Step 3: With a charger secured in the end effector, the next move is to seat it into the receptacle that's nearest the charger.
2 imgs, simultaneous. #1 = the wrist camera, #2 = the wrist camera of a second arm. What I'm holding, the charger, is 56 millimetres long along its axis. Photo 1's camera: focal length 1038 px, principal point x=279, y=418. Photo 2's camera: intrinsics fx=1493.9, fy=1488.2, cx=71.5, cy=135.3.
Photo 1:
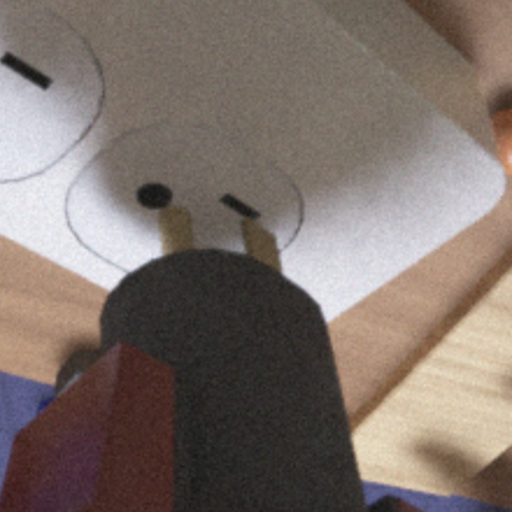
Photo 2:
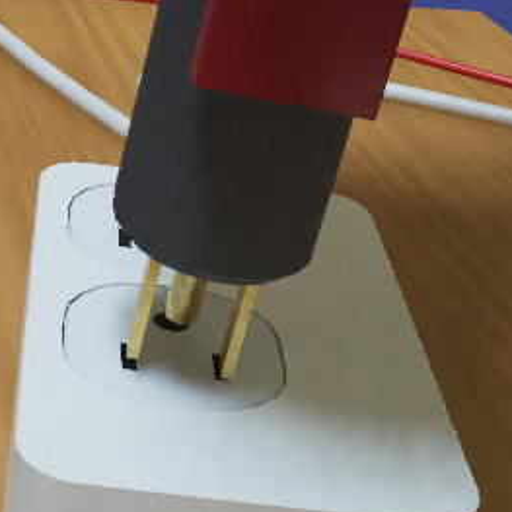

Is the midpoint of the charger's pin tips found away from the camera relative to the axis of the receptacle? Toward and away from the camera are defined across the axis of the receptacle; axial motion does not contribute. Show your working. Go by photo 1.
Photo 1: tip at x=203, y=235, receptacle at x=185, y=215
Photo 2: tip at x=179, y=339, receptacle at x=173, y=342
Let g be the gap along the axis, d the offset away from photo 1's camera, and s the offset to the right in photo 1
s ≈ 2.5 mm
In photo 1 it looks 3.0 mm out along the axis: 0.71 g + 0.71 d - 0.01 s = 3.0
In photo 2 it looks 0.6 mm out along the axis: 0.87 g - 0.38 d - 0.32 s = 0.6
Solving: g = 2.4 mm, d = 1.8 mm
So: Yes

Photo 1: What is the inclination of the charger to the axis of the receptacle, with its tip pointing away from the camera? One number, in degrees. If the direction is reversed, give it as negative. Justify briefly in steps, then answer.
If it were straight, the charger would be seen about 46° from end-on
It's seen about 43° from end-on
Its tail end leans 46 - 43 = 3° toward the camera, so its tip points away from the camera
So: 3

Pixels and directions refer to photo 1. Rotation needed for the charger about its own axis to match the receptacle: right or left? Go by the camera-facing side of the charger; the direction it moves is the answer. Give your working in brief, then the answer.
Across its tip, its midline runs from x=170, y=262 to x=237, y=207
Matched to the receptacle, that would run from x=172, y=263 to x=235, y=205
So it's rolled about 3° right
So: Left

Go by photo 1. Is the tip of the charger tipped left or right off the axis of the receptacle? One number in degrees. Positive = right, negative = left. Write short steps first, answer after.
Tip at x=203, y=235
30 mm back along its center line: x=224, y=392
If it were straight, that would be at x=211, y=401
The difference has a component of 13.3 px right
At about 7.63 px/mm, that's 13.3 / 7.63 = 1.7 mm
Its tail end leans asin(1.7 / 30) = 3° that way, so its tip points left
So: -3
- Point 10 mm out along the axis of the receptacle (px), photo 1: x=187, y=265
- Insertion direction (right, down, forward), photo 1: [-0.07, -0.83, 0.56]
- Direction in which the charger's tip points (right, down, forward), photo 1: [-0.13, -0.79, 0.60]
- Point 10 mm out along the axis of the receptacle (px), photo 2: x=184, y=279
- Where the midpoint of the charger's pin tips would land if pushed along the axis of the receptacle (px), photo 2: x=176, y=354
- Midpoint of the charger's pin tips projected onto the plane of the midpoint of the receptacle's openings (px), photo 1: x=202, y=223

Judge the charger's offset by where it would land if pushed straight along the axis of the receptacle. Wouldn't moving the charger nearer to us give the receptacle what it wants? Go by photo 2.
No

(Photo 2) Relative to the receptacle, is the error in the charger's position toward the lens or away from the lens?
Toward the lens
